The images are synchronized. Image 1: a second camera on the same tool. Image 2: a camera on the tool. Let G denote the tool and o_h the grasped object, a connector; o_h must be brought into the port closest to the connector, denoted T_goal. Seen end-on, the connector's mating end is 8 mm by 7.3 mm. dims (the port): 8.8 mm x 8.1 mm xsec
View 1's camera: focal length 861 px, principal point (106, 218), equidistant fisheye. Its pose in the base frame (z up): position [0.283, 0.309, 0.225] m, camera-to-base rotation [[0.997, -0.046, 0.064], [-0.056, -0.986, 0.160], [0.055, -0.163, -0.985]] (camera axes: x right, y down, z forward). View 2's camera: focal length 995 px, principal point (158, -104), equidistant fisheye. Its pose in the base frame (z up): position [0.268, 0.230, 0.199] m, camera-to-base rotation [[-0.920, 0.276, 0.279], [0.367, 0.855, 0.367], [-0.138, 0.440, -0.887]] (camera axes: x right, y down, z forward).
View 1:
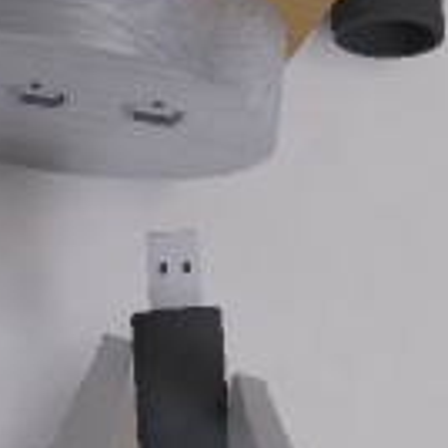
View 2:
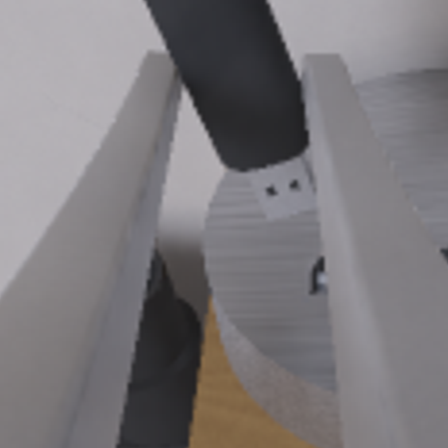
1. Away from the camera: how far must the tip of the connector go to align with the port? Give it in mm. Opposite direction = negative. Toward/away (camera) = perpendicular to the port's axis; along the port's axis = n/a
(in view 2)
1.0

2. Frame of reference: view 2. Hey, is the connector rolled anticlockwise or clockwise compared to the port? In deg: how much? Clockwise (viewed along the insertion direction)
Anticlockwise, 4 degrees

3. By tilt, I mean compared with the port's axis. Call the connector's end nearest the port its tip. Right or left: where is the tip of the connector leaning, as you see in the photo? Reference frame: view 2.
right

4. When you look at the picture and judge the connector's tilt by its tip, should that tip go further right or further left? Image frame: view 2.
The tip should go further left.
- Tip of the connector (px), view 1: (170, 235)
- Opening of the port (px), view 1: (153, 115)
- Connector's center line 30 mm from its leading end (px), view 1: (182, 425)
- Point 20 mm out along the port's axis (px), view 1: (136, 235)
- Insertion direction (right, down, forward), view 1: [0.15, -0.97, 0.17]
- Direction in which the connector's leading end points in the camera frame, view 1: [-0.06, -0.98, 0.17]
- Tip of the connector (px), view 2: (293, 198)
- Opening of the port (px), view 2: (337, 274)
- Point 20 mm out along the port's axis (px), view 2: (328, 186)
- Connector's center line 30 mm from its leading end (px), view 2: (225, 42)
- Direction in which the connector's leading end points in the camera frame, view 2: [0.37, 0.85, 0.37]
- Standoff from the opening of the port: 19.3 mm
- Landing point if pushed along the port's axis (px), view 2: (304, 283)
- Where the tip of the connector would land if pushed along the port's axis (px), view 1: (186, 118)

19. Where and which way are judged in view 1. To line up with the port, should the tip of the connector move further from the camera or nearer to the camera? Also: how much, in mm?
Further, 1.0 mm

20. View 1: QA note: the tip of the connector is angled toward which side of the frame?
Left
